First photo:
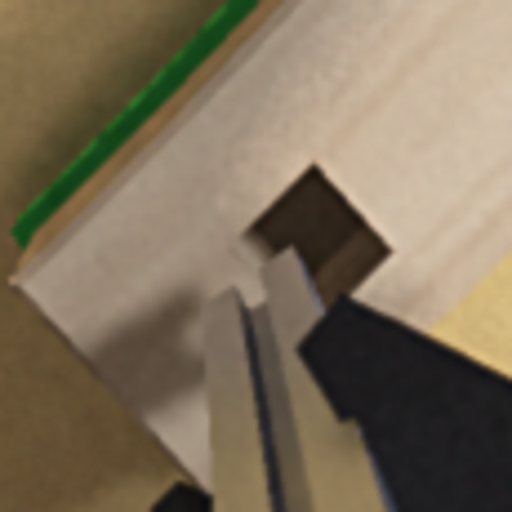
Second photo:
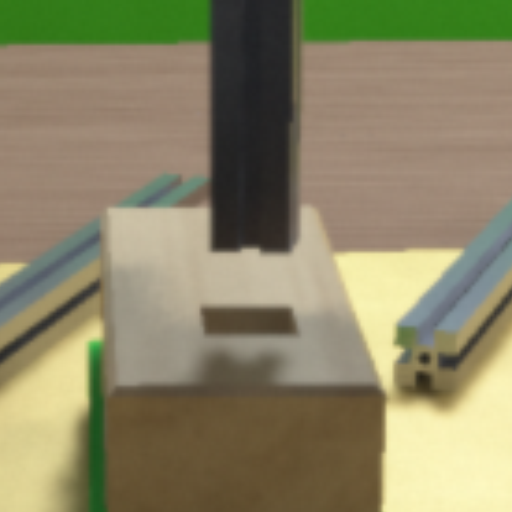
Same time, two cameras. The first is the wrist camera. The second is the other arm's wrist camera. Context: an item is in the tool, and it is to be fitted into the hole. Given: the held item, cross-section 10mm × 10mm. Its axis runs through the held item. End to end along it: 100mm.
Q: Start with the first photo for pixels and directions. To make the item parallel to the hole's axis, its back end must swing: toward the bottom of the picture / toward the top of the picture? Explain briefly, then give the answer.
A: Tip at (273, 323)
30 mm back along its center line: (294, 411)
If it were straight, that would be at (268, 435)
The difference has a component of 26.4 px toward the top of the picture
At about 13.01 px/mm, that's 26.4 / 13.01 = 2.0 mm
Its back end leans asin(2.0 / 30) = 4° that way, so its tip points toward the bottom of the picture
Final answer: Down

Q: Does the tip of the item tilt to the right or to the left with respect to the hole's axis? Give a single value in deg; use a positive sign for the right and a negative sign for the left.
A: -3

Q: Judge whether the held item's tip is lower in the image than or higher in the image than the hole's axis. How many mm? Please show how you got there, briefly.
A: Tip at (273, 323), hole at (310, 250)
Gap along the axis ≈ 11.7 mm
Pushed straight in, it lands at (274, 288)
Its miss has a component of 42.5 px toward the bottom of the picture
Scale that way ≈ 10.37 px/mm
Offset = 42.5 / 10.37 = 4.1 mm
Final answer: 4.1 mm lower

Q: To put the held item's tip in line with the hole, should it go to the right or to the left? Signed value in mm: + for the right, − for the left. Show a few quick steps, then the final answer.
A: Tip at (273, 323), hole at (310, 250)
Gap along the axis ≈ 11.7 mm
Pushed straight in, it lands at (274, 288)
Its miss has a component of 30.8 px to the left
Scale that way ≈ 9.99 px/mm
Offset = 30.8 / 9.99 = 3.1 mm
Final answer: 3.1

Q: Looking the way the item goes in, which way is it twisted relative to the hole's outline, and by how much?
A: Clockwise, 12°

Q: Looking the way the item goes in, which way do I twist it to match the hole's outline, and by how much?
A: Counterclockwise, 12°
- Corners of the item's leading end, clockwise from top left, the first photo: (200, 305), (292, 245), (345, 339), (253, 398)
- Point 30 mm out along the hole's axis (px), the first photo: (315, 341)
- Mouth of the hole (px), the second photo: (248, 320)
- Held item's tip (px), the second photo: (255, 245)
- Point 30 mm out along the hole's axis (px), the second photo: (252, 92)
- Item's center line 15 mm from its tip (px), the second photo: (256, 126)
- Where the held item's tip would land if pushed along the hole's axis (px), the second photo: (253, 333)

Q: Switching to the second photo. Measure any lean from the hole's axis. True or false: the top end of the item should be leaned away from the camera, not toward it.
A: False

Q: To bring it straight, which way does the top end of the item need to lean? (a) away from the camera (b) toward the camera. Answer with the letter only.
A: b
